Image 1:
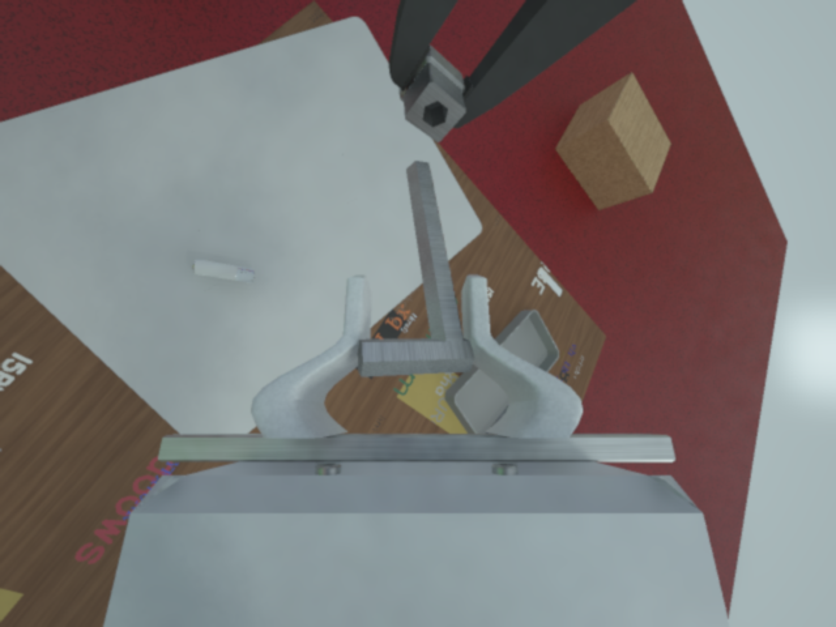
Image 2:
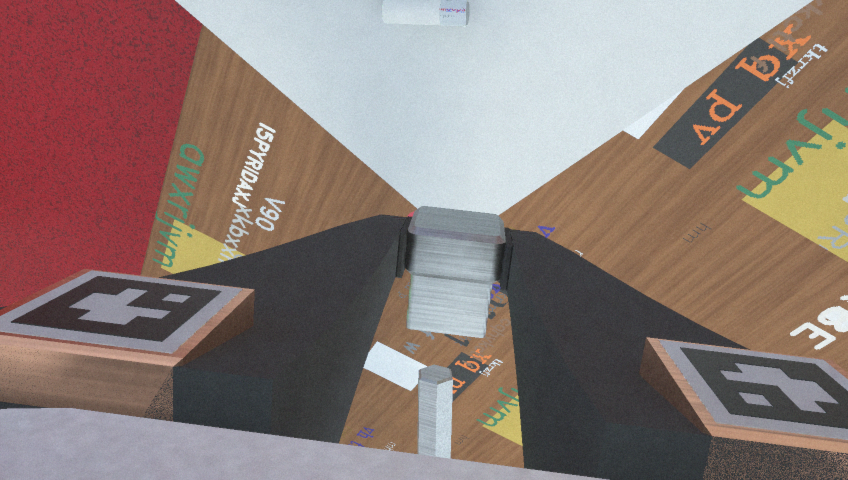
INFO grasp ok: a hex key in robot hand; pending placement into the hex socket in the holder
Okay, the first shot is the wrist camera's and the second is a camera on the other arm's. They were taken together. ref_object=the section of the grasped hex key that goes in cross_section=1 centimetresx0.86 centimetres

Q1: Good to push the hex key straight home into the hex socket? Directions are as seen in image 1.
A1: No. Swing the hex key's rear end 3° left and 3° toward the camera, pivoting on its tip. Twist it 21° clockwise, as seen from its rear end. Move the hex key 8.6 mm right and 6.6 mm toward the camera. Then slide it straight in.
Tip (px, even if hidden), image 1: [418, 169]
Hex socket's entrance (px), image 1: [435, 114]
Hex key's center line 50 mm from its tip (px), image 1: [438, 287]
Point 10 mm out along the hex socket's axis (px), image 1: [437, 130]
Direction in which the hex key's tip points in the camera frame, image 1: [-0.12, -0.90, 0.42]
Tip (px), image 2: [435, 372]
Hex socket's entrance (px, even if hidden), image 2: [447, 317]
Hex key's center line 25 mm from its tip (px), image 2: [433, 453]
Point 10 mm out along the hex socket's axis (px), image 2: [442, 355]
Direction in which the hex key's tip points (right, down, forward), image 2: [0.01, -0.95, -0.32]
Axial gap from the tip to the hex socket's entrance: 21.1 mm
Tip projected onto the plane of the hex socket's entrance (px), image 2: [443, 298]
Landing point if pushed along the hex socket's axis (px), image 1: [415, 134]
